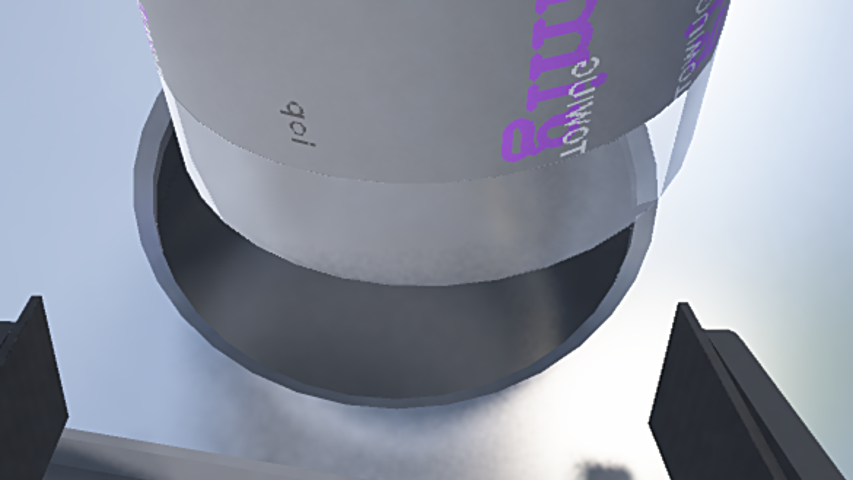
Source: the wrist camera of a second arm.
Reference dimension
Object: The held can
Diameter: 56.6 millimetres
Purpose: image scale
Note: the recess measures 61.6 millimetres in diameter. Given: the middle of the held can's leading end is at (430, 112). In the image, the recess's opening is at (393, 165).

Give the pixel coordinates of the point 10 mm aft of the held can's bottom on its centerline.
(429, 32)

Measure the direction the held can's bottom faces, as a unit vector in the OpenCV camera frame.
[0.08, 0.58, 0.81]

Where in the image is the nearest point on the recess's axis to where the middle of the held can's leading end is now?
(396, 104)

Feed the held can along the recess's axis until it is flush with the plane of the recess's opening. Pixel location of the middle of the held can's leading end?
(424, 173)

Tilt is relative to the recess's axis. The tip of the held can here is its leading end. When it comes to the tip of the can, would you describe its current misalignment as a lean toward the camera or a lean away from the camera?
Toward

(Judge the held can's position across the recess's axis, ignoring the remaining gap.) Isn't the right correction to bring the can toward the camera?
No

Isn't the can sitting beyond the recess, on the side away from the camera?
No

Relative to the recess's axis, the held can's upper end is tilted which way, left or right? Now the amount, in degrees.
Left, 4.8°

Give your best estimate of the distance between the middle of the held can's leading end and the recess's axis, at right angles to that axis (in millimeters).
4.1 mm
